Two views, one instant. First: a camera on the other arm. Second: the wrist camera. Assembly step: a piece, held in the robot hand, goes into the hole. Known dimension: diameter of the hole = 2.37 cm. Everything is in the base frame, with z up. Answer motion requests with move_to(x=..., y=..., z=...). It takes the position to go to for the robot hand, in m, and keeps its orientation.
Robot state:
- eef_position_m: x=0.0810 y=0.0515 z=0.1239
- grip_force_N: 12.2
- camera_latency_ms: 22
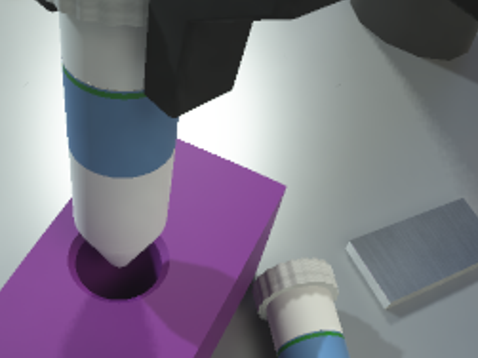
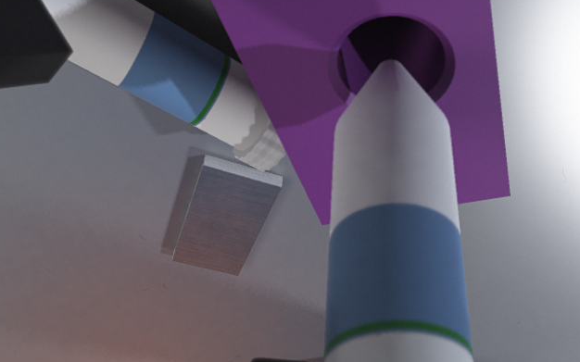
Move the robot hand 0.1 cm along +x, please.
move_to(x=0.0820, y=0.0515, z=0.1239)

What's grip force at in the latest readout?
12.2 N

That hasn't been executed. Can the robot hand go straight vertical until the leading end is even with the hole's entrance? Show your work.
Now at x=0.0810 y=0.0515 z=0.1239
Move by x=0.0000 y=0.0000 z=-0.0002
x: 0.0810 + 0.0000 = 0.0810
y: 0.0515 + 0.0000 = 0.0515
z: 0.1239 - 0.0002 = 0.1237
Answer: move_to(x=0.0810, y=0.0515, z=0.1237)
